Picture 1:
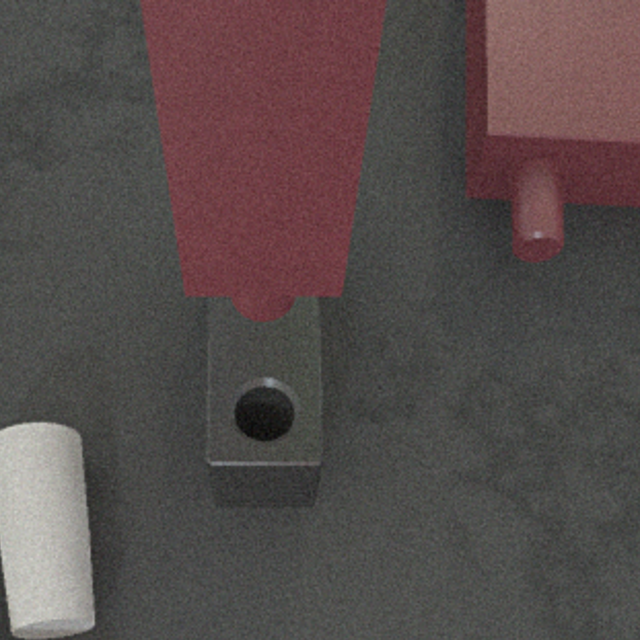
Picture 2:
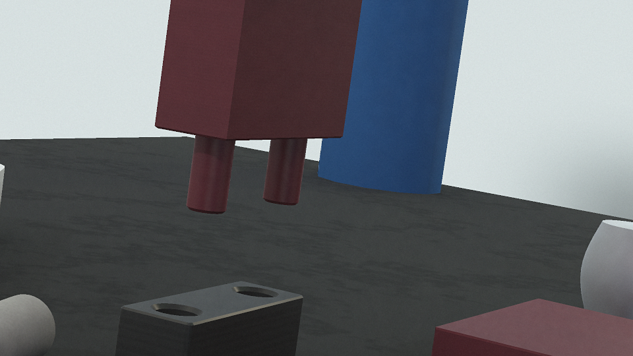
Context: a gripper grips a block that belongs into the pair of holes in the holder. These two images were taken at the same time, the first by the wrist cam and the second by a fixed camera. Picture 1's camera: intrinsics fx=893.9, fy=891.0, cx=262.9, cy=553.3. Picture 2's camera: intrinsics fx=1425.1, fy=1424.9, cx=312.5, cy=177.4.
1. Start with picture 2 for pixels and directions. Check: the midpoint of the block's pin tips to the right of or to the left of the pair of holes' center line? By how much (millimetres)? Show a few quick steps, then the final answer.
Tip at (244, 206), pair of holes at (218, 300)
Gap along the axis ≈ 18.8 mm
Pushed straight in, it lands at (232, 296)
Its miss has a component of 14.1 px to the right
Scale that way ≈ 4.95 px/mm
Offset = 14.1 / 4.95 = 2.8 mm
=> Right, 2.8 mm
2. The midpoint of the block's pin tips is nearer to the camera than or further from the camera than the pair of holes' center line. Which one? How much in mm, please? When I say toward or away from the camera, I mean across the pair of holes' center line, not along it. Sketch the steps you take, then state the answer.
Picture 2: tip at (244, 206), pair of holes at (218, 300)
Picture 1: tip at (263, 184), pair of holes at (264, 310)
Let g be the gap along the axis, d the offset away from picture 2's camera, and s the offset to the right in picture 2
s ≈ 2.9 mm
In picture 2 it looks 19.5 mm out along the axis: 0.98 g + 0.2 d = 19.5
In picture 1 it looks 15.1 mm out along the axis: 0.52 g + 0.75 d + 0.4 s = 15.1
Solving: g = 18.8 mm, d = 5.6 mm
=> Further, 5.6 mm
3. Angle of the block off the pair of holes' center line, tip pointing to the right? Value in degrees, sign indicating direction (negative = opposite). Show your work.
Tip at (244, 206)
30 mm back along its center line: (264, 59)
If it were straight, that would be at (264, 59)
The difference has a component of 0.2 px to the right
At about 4.99 px/mm, that's 0.2 / 4.99 = 0.0 mm
Its back end leans asin(0.0 / 30) = 0° that way
=> 0
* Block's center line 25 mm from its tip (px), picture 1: (263, 12)
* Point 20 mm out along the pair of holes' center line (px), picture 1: (264, 221)
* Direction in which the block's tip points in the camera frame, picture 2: [-0.14, 0.98, 0.11]
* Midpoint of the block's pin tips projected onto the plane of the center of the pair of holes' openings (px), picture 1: (263, 271)
